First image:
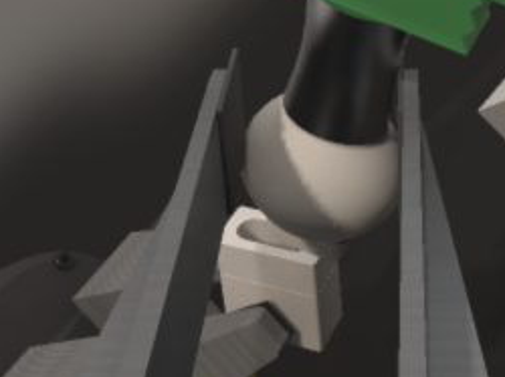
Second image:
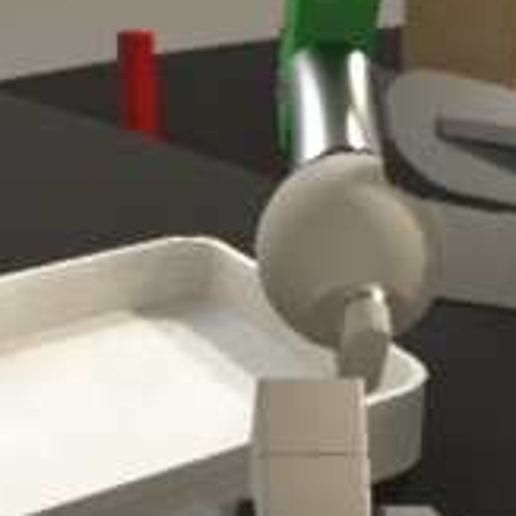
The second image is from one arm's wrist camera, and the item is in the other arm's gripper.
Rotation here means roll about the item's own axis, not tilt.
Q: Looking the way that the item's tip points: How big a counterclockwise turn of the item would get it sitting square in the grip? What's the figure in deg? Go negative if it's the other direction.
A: 20
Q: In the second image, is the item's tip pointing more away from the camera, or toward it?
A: Toward
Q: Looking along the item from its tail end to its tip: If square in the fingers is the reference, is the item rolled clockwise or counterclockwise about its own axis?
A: Clockwise
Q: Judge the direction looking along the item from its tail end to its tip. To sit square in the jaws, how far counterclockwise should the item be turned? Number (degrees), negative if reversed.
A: 20
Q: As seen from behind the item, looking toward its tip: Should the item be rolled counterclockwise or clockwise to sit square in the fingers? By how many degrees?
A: Counterclockwise, 20°
